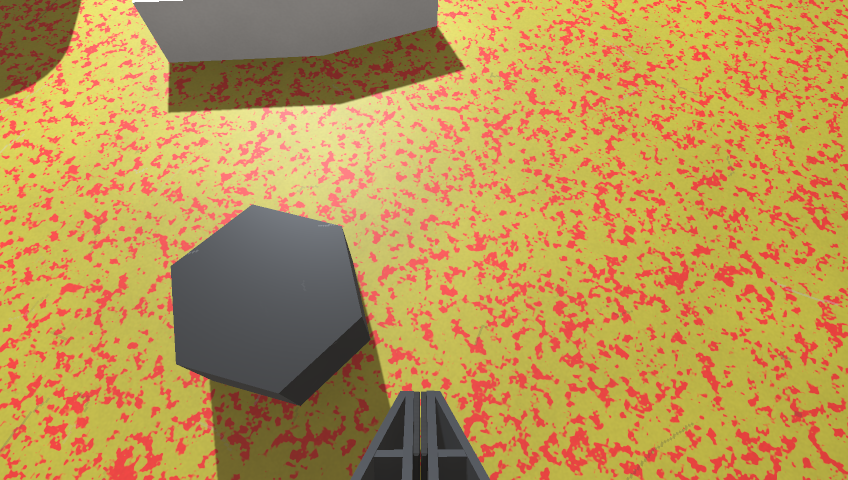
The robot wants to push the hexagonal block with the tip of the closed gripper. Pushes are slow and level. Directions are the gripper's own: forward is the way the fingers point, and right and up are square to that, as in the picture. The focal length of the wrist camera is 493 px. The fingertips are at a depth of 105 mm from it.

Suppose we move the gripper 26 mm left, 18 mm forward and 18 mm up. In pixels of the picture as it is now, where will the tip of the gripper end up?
(311, 301)

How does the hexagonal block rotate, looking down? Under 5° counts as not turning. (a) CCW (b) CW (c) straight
a
